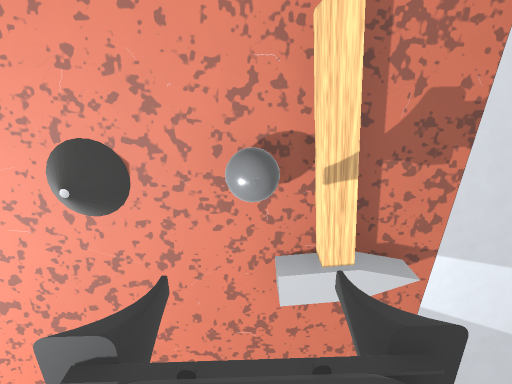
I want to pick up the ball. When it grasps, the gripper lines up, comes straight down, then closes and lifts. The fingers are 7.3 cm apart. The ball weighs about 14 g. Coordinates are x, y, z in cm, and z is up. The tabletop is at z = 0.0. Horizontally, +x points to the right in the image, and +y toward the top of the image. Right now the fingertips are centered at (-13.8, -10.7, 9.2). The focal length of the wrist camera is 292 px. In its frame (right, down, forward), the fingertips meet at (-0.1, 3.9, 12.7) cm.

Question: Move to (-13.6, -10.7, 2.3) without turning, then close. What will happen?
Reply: The fingers miss it, and close on air.
